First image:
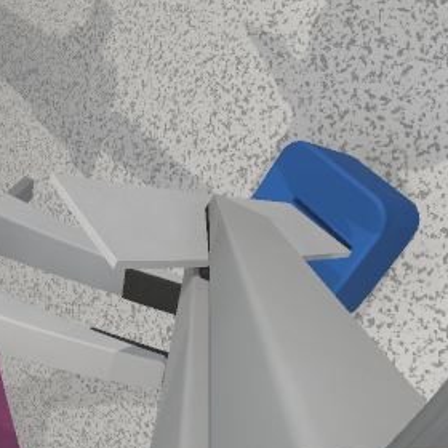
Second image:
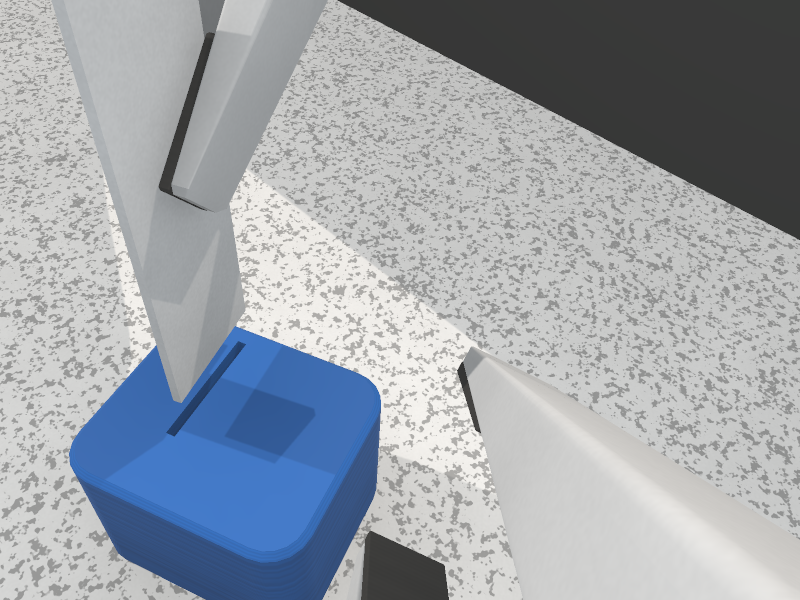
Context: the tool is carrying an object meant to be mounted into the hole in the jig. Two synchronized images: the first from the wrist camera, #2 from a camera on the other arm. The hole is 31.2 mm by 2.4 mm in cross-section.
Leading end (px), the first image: [318, 229]
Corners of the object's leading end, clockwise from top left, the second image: [238, 308], [245, 310], [181, 403], [173, 400]
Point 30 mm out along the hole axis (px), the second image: [188, 302]
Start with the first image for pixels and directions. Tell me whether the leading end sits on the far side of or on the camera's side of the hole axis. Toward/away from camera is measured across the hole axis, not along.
Camera's side
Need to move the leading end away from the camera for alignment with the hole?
Yes
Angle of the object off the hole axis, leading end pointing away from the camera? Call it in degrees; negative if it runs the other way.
-1
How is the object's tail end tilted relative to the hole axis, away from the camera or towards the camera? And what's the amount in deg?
Away, 1 deg
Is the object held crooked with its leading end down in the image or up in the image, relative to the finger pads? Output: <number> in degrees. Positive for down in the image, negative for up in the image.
0
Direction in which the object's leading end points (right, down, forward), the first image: [0.69, 0.21, 0.70]
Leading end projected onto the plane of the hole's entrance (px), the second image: [216, 374]
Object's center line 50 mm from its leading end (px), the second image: [175, 189]
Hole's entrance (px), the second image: [208, 386]
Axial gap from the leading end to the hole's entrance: 8.4 mm
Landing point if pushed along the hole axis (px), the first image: [328, 229]
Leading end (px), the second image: [211, 353]
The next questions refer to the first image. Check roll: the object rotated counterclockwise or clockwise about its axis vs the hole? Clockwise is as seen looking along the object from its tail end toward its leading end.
Counterclockwise
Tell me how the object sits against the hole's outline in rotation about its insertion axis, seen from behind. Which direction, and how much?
Counterclockwise, 4 degrees
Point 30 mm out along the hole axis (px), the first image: [278, 221]
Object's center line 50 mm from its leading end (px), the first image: [229, 226]
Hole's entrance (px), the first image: [321, 223]
